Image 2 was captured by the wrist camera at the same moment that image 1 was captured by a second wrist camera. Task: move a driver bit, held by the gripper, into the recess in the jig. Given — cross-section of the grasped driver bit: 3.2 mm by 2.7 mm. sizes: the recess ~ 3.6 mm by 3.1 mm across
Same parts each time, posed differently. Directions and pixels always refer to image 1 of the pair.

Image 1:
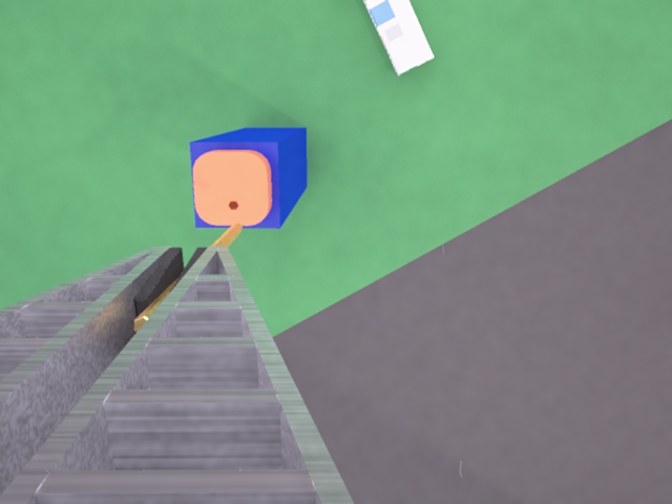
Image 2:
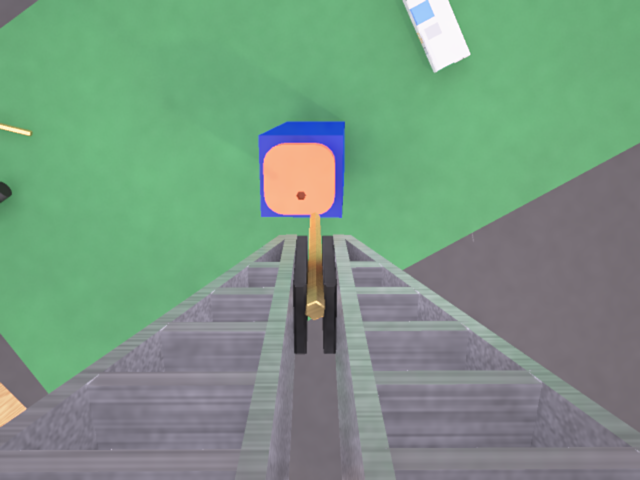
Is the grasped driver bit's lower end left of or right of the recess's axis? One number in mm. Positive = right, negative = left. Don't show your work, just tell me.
6.1
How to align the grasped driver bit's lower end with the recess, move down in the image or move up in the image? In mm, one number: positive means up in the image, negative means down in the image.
2.5
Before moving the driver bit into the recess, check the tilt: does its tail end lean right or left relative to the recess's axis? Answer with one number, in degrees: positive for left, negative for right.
-4
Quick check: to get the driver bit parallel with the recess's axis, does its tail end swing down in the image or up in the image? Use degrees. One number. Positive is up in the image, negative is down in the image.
-3
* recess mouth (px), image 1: [233, 205]
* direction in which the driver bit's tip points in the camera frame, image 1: [-0.01, -0.21, 0.98]

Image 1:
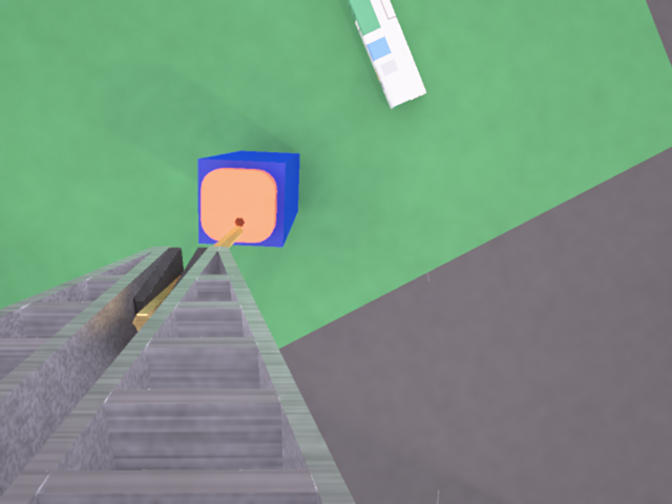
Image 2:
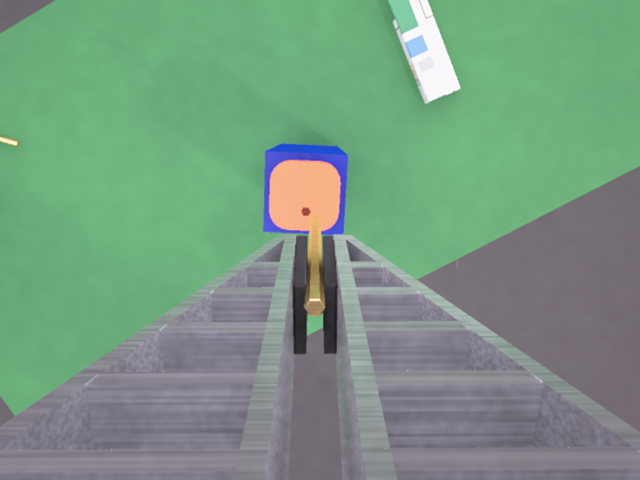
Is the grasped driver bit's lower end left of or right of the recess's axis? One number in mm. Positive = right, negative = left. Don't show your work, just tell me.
3.3
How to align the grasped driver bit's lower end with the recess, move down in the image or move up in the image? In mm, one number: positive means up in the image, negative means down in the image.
-1.1
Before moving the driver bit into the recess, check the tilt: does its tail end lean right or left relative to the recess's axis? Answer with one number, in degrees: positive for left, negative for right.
0
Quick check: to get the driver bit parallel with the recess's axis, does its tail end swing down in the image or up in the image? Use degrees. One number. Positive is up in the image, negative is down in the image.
-1
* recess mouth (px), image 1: [239, 222]
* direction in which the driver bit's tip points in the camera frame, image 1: [-0.01, -0.20, 0.98]

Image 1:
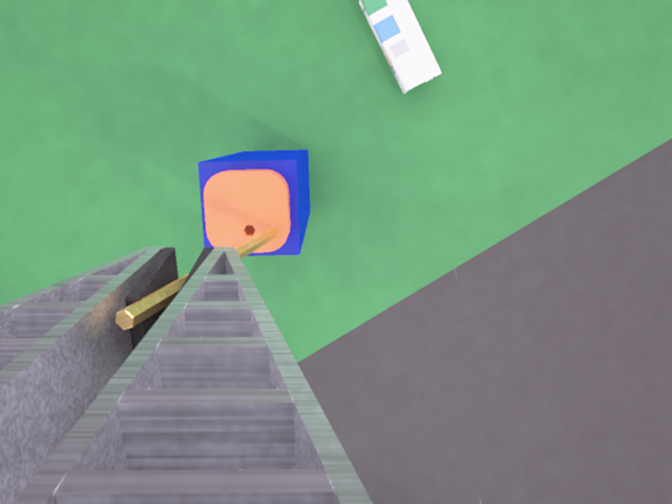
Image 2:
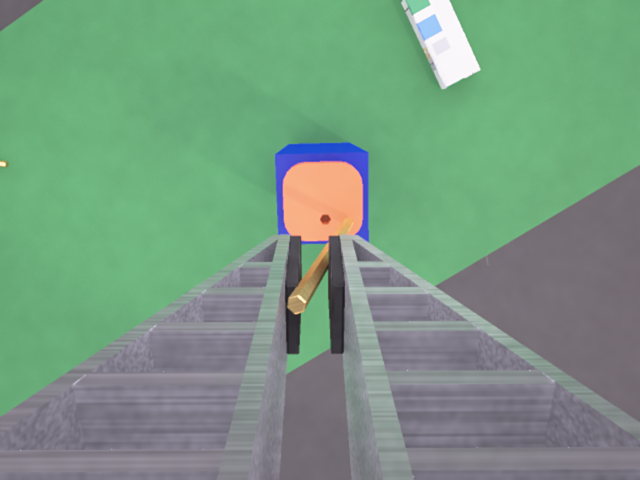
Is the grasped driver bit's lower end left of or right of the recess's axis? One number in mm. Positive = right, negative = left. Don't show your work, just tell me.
7.1
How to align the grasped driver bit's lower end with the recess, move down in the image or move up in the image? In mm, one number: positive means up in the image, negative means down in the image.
0.5
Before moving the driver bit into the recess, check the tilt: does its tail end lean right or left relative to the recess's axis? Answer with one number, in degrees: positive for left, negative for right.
9
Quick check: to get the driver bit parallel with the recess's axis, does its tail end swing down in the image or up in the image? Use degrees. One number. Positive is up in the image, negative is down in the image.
-2
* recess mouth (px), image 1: [249, 230]
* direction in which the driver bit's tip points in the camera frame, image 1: [0.15, -0.18, 0.97]

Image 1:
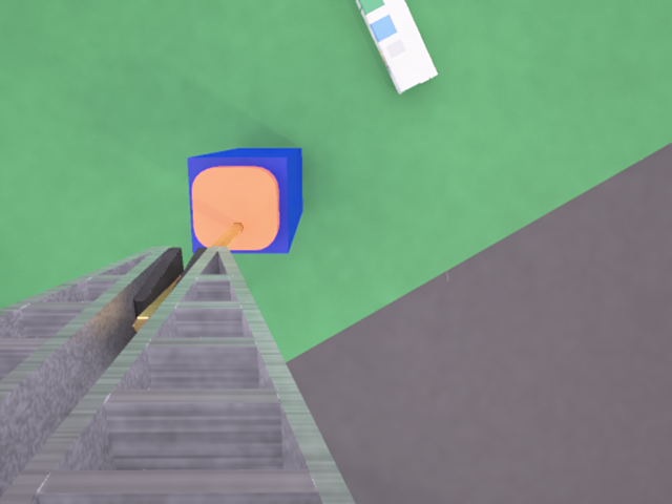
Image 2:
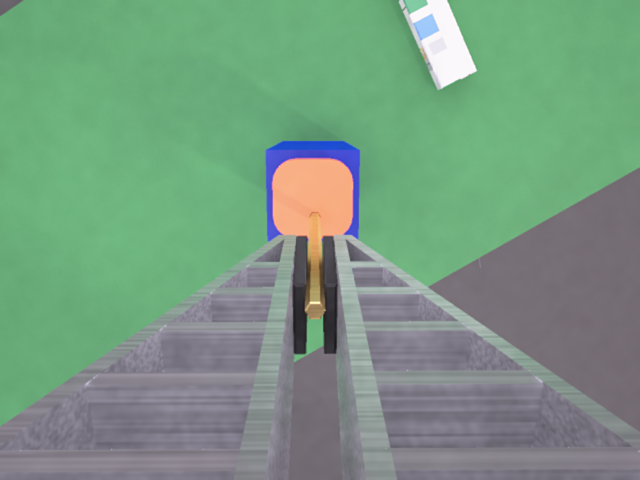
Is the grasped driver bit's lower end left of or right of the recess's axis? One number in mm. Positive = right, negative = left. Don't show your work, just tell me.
0.0
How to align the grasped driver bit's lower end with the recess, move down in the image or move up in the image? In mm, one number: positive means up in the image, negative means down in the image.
0.0
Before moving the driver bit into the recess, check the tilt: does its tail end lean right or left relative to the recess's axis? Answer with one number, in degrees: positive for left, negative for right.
0
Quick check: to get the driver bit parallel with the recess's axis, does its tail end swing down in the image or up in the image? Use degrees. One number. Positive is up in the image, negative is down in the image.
0
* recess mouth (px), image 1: [237, 227]
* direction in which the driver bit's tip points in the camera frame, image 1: [-0.01, -0.21, 0.98]

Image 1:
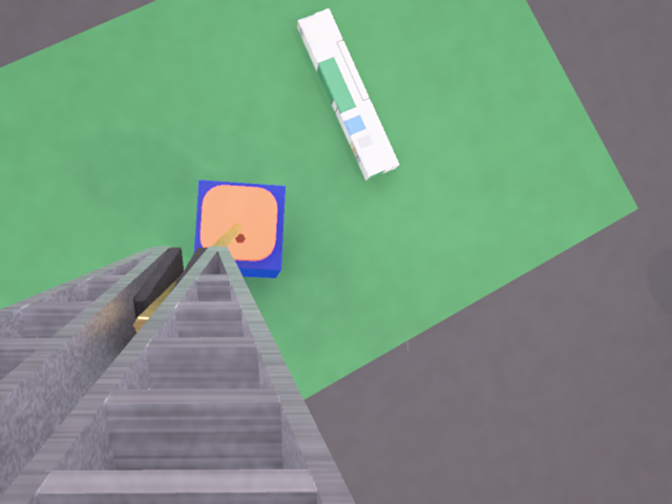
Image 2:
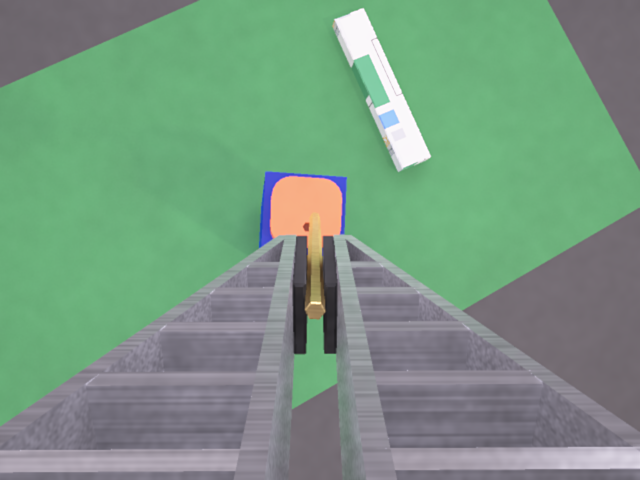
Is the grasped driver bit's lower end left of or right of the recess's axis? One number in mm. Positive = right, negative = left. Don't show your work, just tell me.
0.1
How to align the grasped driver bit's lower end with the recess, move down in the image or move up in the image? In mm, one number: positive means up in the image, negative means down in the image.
-1.1
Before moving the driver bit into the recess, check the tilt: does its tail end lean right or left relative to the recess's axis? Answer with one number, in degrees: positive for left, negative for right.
6
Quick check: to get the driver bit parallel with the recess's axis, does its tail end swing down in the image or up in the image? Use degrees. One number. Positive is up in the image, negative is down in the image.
17
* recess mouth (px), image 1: [240, 238]
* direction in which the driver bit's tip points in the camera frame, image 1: [-0.01, -0.21, 0.98]
